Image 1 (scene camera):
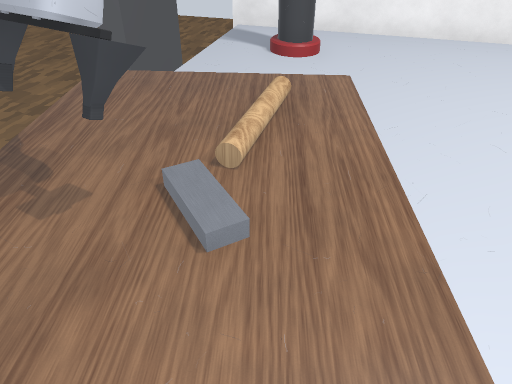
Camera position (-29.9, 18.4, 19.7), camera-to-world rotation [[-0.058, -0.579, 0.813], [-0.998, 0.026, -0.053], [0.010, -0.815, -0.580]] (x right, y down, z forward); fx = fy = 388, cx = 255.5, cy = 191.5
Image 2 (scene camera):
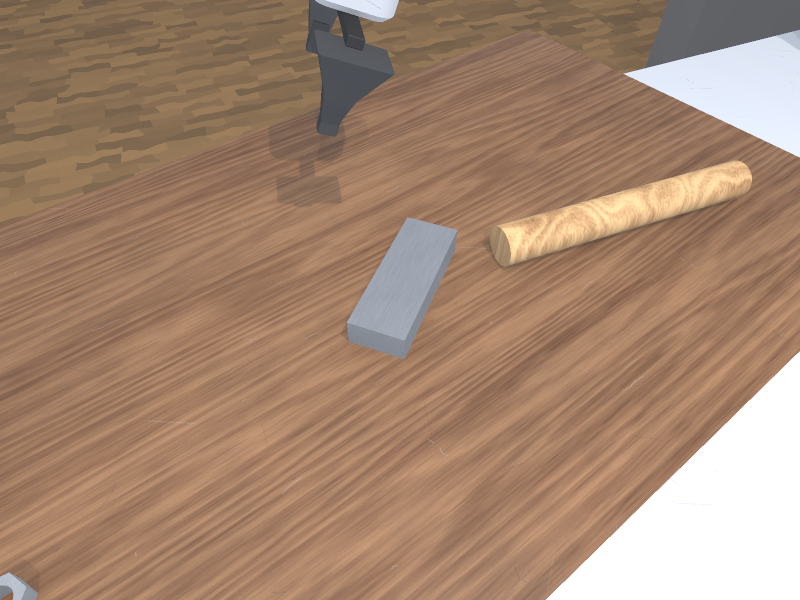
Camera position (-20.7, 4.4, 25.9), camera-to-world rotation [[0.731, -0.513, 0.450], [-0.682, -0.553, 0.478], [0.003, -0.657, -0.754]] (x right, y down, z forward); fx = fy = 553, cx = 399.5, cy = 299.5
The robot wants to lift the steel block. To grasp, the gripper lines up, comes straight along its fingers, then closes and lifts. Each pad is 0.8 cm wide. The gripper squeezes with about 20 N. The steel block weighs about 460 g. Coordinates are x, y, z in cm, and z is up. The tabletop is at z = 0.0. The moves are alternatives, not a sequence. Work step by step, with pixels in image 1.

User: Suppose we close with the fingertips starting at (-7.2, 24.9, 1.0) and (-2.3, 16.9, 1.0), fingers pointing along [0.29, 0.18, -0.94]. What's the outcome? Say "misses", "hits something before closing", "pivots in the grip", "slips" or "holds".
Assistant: Open fingertips: (148, 222) and (252, 182)
Their height above the table: 1.0 cm
Way in: clear.
The fingers overlap it by 1.0 cm from their tips.
Width at the pads: 3.5 cm
Once gripped, the pads press on it about 5° from head-on.
Weight: about 460 g
Center of mass: (202, 200)
The pads can hold that.
Answer: holds

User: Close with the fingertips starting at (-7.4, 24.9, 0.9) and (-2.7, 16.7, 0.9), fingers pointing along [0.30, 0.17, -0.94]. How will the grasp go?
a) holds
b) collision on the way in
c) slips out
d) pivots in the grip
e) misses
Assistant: Open fingertips: (148, 224) and (254, 186)
Their height above the table: 0.9 cm
Way in: clear.
The fingers overlap it by 1.1 cm from their tips.
Width at the pads: 3.4 cm
Once gripped, the pads press on it head-on.
Weight: about 460 g
Center of mass: (202, 200)
The pads can hold that.
Answer: a
